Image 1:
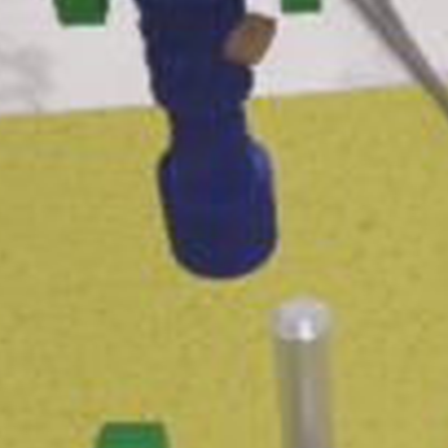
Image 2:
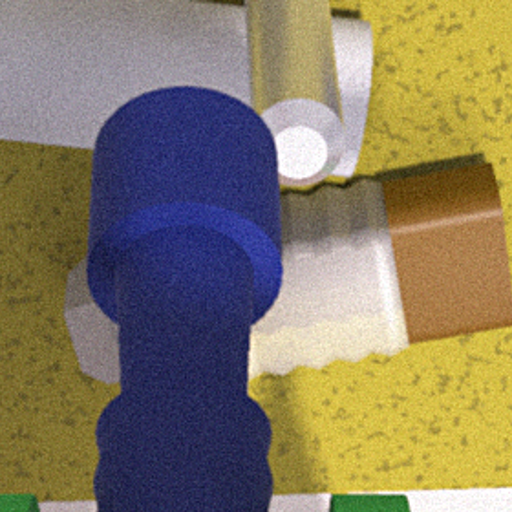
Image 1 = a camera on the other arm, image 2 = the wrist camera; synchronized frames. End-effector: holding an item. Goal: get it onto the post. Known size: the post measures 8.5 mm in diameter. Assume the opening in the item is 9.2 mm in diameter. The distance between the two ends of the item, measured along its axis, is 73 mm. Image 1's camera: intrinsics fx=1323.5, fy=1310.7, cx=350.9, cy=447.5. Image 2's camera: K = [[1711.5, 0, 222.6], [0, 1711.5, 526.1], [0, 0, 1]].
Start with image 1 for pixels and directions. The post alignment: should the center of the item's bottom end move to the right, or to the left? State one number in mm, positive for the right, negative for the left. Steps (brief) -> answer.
Leading end at [223, 237], post at [299, 310]
Gap along the axis ≈ 10.0 mm
Pushed straight on, it lands at [230, 291]
Its miss has a component of 67.3 px to the left
Scale that way ≈ 7.08 px/mm
Offset = 67.3 / 7.08 = 9.5 mm
So: 9.5
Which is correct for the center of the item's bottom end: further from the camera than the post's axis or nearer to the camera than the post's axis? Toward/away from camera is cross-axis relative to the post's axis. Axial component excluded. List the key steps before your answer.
Image 1: leading end at [223, 237], post at [299, 310]
Image 2: leading end at [185, 158], post at [298, 152]
Let g be the gap along the axis, d the offset away from image 1's camera, and s the offset to the right in image 1
s ≈ -9.5 mm
In image 1 it looks 10.6 mm out along the axis: 0.73 g + 0.68 d + 0.02 s = 10.6
In image 2 it looks -0.4 mm out along the axis: 0.47 g - 0.88 d + 0.05 s = -0.4
Solving: g = 9.9 mm, d = 5.2 mm
So: further
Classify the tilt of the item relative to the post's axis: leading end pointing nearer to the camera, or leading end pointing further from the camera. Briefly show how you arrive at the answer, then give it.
Leading end at [223, 237]
30 mm back along its center line: [201, 79]
If it were straight, that would be at [200, 44]
The difference has a component of 29.3 px nearer to the camera
At about 4.65 px/mm, that's 29.3 / 4.65 = 6.3 mm
Its back end leans asin(6.3 / 30) = 12° that way, so its leading end points further from the camera
So: further
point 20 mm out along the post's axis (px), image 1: [291, 197]
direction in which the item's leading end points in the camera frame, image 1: [0.00, 0.48, 0.87]
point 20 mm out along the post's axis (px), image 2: [308, 274]
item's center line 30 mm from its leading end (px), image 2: [183, 439]
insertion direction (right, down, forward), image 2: [0.00, -0.65, 0.76]
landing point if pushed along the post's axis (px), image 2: [187, 102]
